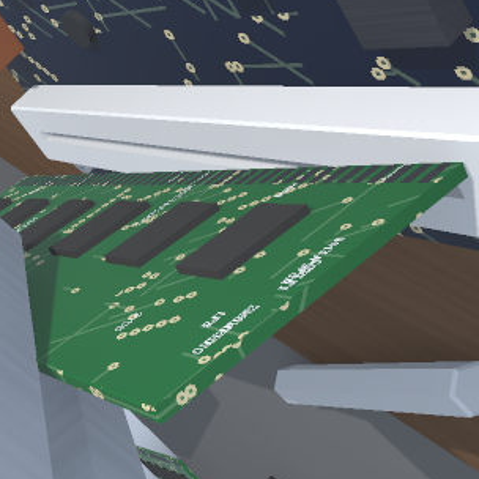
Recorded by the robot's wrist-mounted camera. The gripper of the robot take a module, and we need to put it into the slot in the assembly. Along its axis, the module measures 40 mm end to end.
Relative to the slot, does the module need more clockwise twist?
Yes.
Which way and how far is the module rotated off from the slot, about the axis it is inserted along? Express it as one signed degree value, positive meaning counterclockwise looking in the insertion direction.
+4.9°
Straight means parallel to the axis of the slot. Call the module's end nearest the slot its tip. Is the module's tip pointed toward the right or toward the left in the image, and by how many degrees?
Toward the right, 9.3°
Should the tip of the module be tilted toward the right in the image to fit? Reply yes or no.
no
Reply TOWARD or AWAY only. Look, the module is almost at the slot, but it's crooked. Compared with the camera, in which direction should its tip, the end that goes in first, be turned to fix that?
TOWARD
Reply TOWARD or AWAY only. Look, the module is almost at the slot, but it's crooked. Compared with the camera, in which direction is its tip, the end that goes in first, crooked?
AWAY
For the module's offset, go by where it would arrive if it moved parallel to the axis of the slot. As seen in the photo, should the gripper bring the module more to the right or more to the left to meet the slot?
It should bring it more to the left.
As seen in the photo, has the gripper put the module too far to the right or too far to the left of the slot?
It has put it too far to the right.
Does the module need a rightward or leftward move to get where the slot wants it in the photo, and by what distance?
Leftward, 1 mm
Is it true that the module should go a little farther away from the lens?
Yes
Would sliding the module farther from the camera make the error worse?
No
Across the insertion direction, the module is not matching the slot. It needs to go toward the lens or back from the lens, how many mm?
Back from the lens, 3 mm.
